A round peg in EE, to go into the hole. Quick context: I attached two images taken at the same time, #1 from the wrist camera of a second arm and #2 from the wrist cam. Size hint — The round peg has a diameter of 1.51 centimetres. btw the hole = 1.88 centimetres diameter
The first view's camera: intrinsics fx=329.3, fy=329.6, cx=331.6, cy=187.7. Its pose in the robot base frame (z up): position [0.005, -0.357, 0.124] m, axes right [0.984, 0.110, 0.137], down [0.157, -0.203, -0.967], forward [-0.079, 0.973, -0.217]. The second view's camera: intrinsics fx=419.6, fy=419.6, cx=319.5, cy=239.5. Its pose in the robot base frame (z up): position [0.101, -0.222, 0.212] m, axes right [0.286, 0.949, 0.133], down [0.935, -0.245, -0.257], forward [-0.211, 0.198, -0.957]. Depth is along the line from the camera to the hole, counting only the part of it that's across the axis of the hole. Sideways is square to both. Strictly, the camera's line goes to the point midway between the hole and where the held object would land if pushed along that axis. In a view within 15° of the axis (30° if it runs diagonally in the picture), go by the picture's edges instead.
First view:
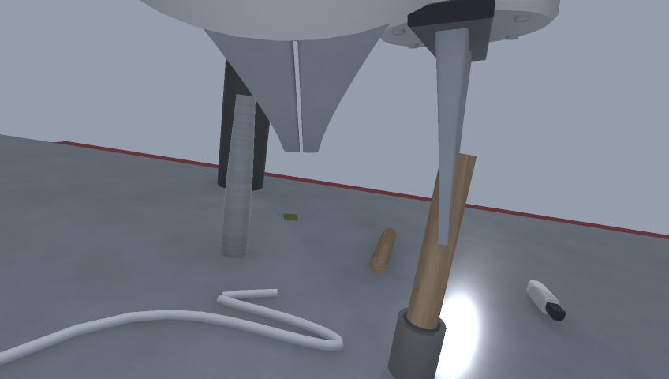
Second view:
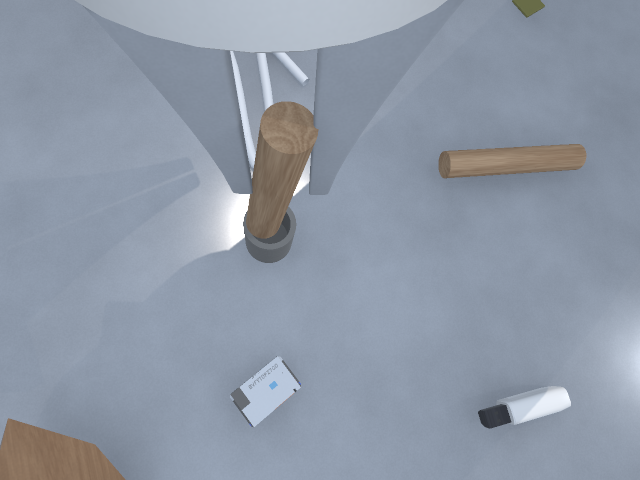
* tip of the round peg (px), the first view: [421, 320]
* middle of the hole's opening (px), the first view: [421, 320]
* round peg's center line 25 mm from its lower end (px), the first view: [432, 272]
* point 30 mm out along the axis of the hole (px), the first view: [433, 266]
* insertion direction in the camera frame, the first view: [-0.14, 0.97, 0.22]
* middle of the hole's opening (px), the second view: [269, 223]
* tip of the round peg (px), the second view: [263, 222]
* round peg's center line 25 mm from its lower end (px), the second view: [268, 203]
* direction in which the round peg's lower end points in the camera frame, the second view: [-0.21, 0.25, 0.94]
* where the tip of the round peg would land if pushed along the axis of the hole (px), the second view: [263, 223]
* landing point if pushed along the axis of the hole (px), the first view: [421, 323]
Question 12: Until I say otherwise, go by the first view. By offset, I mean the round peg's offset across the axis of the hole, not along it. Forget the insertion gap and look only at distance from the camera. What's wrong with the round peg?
Too close to the camera.
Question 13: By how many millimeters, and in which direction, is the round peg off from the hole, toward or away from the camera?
3 mm toward the camera
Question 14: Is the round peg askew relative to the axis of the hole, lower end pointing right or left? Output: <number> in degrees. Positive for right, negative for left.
0
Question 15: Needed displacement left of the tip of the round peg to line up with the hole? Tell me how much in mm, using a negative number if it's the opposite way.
0
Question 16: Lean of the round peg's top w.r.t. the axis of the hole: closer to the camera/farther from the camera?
farther
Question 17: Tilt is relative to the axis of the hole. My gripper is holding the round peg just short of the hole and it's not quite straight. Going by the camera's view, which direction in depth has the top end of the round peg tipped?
Away from the camera
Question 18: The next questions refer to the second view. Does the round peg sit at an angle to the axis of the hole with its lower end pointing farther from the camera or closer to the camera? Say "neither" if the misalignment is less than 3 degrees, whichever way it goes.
neither
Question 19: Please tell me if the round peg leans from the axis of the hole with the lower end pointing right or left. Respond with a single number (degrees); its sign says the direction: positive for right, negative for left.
-4
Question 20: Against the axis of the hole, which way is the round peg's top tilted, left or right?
right
